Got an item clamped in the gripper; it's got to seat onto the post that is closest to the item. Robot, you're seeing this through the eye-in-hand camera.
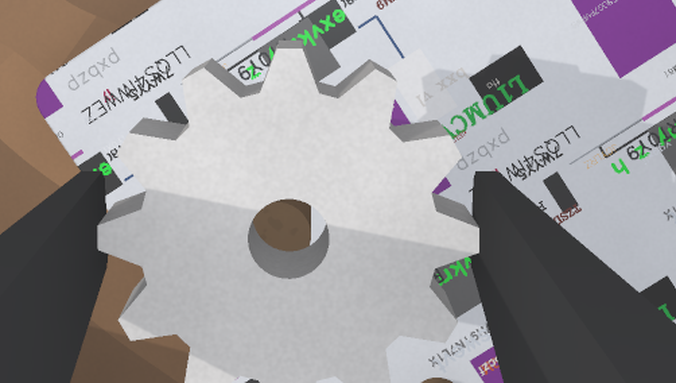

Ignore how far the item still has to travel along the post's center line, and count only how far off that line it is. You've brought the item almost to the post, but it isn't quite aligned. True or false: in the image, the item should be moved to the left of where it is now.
True

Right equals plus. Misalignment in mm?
1.8 mm

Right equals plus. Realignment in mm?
-1.8 mm

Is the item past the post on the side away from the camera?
No
